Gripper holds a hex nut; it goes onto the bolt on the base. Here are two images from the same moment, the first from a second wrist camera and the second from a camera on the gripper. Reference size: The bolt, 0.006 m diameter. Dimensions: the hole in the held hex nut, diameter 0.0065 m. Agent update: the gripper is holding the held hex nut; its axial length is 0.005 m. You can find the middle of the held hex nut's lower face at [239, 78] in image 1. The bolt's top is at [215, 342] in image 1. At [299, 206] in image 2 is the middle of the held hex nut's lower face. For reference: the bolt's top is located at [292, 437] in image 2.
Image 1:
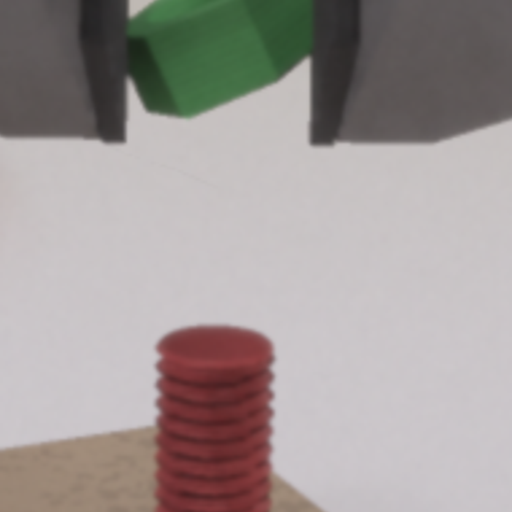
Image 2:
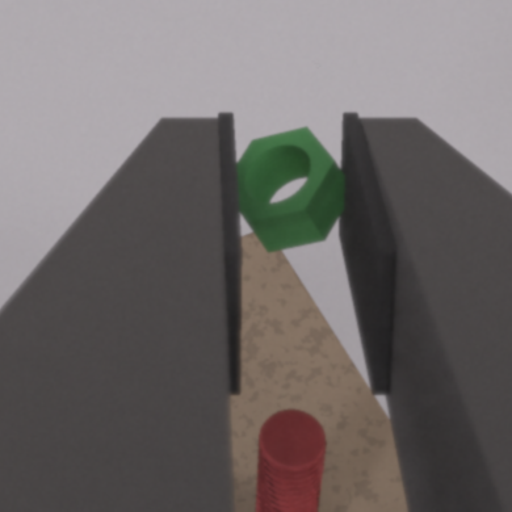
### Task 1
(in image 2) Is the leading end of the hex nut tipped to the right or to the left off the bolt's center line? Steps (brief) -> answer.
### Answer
Leading end at [299, 206]
10 mm back along its center line: [255, 140]
If it were straight, that would be at [304, 133]
The difference has a component of 48.3 px to the left
At about 11.38 px/mm, that's 48.3 / 11.38 = 4.2 mm
Its back end leans asin(4.2 / 10) = 25° that way, so its leading end points to the right
Answer: right
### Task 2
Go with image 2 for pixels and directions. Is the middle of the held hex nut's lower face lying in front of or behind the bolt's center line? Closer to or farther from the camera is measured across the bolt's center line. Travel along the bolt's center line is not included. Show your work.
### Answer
Image 2: leading end at [299, 206], bolt at [292, 437]
Image 1: leading end at [239, 78], bolt at [215, 342]
Let g be the gap along the axis, d the offset away from image 2's camera, and s the offset to the right in image 2
s ≈ -1.1 mm
In image 2 it looks 20.4 mm out along the axis: 0.51 g + 0.86 d + 0.01 s = 20.4
In image 1 it looks 14.4 mm out along the axis: 0.94 g + 0.33 d - 0.04 s = 14.4
Solving: g = 8.8 mm, d = 18.5 mm
Answer: behind
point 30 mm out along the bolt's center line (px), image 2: [311, 219]
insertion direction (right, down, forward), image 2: [0.00, 0.74, 0.68]
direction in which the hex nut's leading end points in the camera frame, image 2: [0.43, 0.67, 0.61]
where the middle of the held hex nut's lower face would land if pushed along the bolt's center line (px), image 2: [294, 263]
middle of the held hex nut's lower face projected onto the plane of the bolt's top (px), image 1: [236, 231]
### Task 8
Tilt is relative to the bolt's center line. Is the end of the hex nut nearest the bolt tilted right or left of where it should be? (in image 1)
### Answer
right
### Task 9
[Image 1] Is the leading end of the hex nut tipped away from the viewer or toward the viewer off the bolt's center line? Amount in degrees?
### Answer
0 deg
